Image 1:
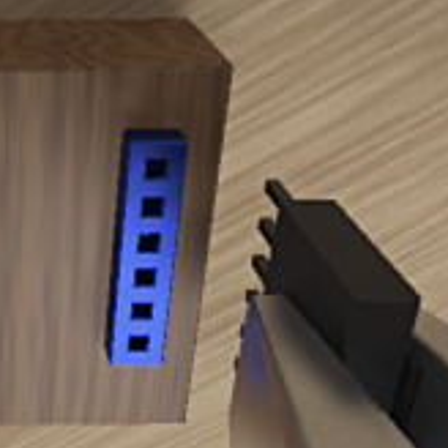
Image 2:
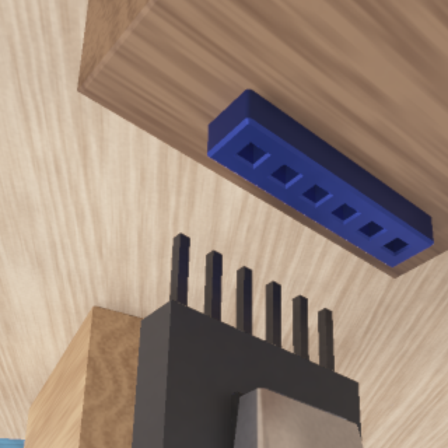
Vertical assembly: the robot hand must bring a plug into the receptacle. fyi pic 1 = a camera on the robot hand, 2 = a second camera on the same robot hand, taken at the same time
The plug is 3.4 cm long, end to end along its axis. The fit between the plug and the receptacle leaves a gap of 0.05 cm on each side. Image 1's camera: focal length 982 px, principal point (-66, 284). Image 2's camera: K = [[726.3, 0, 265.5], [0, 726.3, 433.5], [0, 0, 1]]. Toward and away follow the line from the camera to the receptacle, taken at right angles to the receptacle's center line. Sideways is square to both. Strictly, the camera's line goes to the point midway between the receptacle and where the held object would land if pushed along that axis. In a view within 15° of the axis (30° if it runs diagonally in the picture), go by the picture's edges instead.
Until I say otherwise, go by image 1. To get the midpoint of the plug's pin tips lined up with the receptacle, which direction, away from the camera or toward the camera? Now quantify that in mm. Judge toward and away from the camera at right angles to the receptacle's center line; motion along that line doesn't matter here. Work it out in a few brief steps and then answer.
Image 1: leading end at (254, 277), receptacle at (147, 260)
Image 2: leading end at (259, 277), receptacle at (330, 205)
Let g be the gap along the axis, d the offset away from image 1's camera, and s the offset to the right in image 1
s ≈ 11.0 mm
In image 1 it looks 7.1 mm out along the axis: 0.49 g + 0.87 d - 0.07 s = 7.1
In image 2 it looks 8.5 mm out along the axis: 0.78 g - 0.2 d + 0.6 s = 8.5
Solving: g = 4.2 mm, d = 6.7 mm
So: Toward, 6.7 mm
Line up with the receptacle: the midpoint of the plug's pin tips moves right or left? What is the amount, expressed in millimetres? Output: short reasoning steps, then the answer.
Leading end at (254, 277), receptacle at (147, 260)
Gap along the axis ≈ 4.2 mm
Pushed straight in, it lands at (245, 262)
Its miss has a component of 86.9 px right
Scale that way ≈ 7.89 px/mm
Offset = 86.9 / 7.89 = 11.0 mm
So: Left, 11.0 mm
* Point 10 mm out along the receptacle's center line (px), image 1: (162, 298)
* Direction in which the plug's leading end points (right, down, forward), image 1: [0.00, -0.48, 0.88]
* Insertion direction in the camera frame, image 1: [0.00, -0.48, 0.88]
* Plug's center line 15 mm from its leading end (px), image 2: (258, 379)
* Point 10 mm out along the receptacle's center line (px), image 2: (333, 274)
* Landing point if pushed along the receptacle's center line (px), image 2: (259, 251)
